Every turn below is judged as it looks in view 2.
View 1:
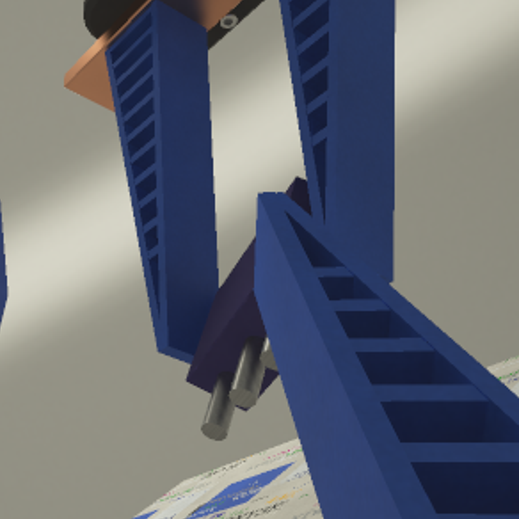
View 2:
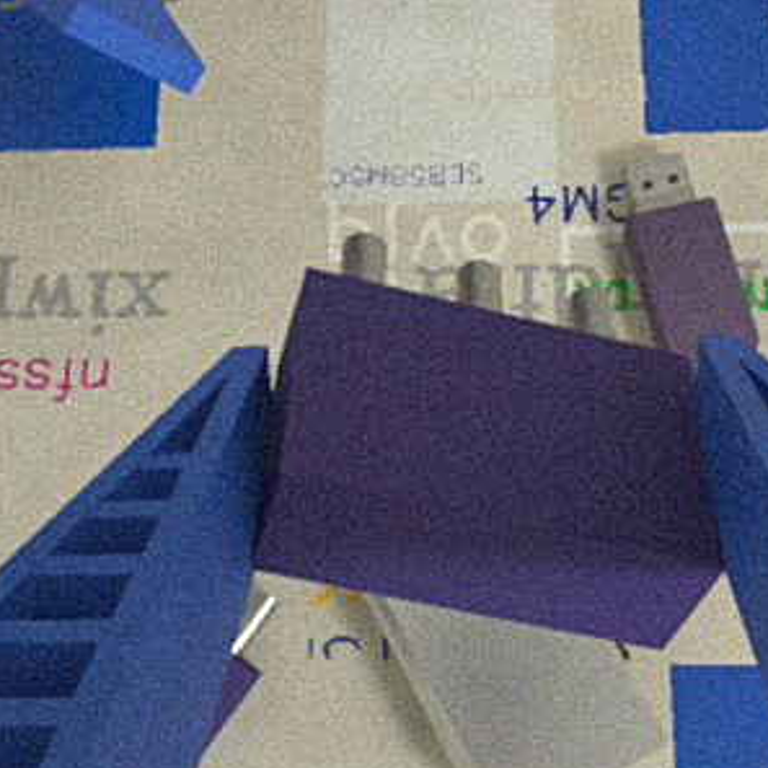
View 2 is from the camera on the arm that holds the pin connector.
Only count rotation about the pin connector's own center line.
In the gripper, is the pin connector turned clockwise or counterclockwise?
Clockwise
